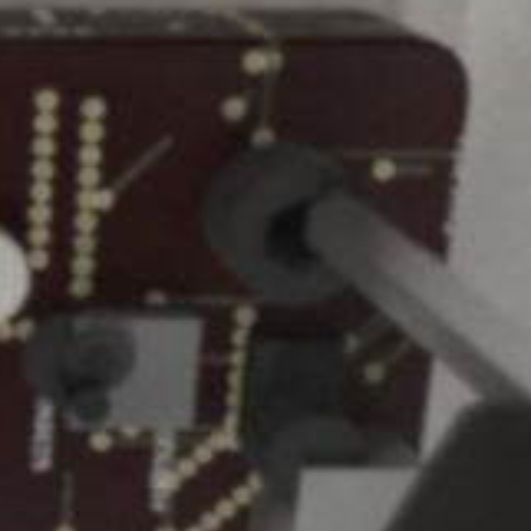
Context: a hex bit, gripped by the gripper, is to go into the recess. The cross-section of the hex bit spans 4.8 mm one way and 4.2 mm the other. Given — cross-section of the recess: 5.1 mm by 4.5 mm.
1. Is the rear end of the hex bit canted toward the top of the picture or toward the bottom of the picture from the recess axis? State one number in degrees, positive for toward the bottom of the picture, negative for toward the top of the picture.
-0.3

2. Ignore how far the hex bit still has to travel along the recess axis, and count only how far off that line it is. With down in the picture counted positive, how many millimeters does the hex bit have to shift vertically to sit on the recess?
1 mm
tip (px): (335, 223)
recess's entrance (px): (301, 235)
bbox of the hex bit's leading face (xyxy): [305, 192, 366, 254]

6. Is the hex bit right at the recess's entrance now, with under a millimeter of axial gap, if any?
yes
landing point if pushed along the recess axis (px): (335, 222)
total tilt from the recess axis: 0.3°
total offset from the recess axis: 2 mm
